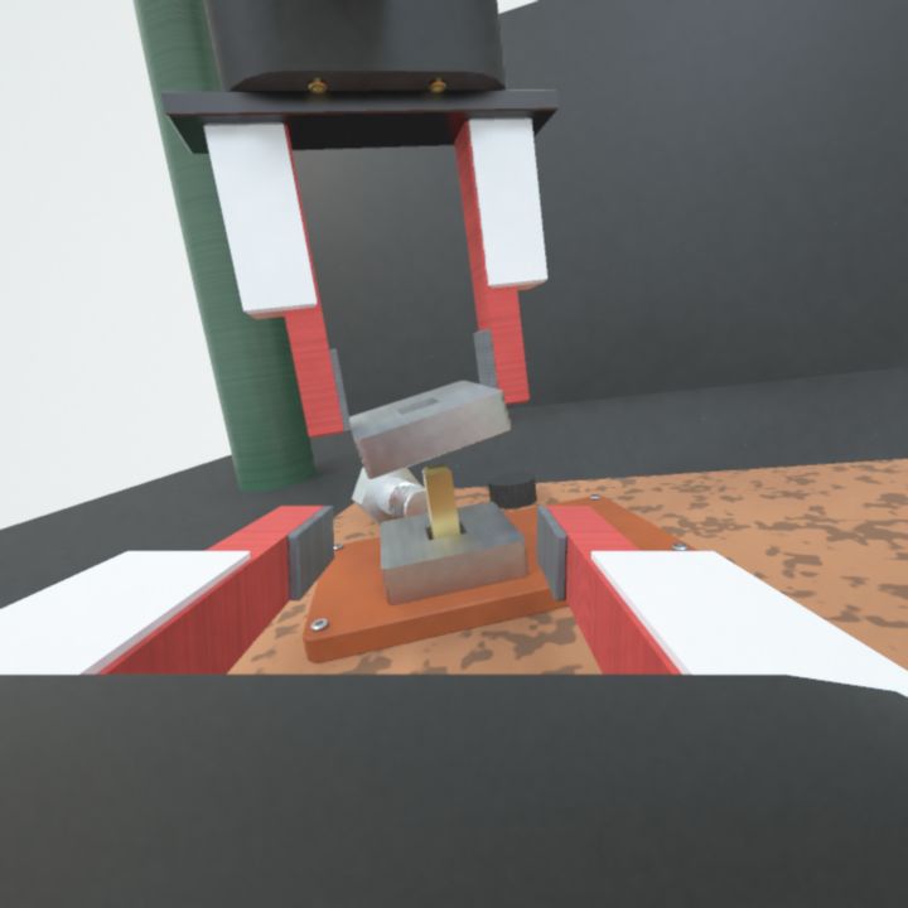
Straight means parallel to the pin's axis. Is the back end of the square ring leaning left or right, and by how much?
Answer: Left, 8°

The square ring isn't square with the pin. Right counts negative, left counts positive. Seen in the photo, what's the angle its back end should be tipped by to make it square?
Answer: -8°

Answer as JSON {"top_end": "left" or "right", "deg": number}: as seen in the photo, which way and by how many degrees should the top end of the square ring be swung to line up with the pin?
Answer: {"top_end": "right", "deg": 8}

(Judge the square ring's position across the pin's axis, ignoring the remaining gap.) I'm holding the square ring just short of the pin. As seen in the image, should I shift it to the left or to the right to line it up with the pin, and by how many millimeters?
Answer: To the right, 1.2 mm

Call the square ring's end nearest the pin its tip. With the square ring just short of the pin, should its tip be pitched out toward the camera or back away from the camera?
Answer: Out toward the camera

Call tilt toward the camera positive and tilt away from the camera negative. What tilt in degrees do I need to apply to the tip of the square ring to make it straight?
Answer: +5°

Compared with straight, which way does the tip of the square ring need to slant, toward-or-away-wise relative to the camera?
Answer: Toward the camera
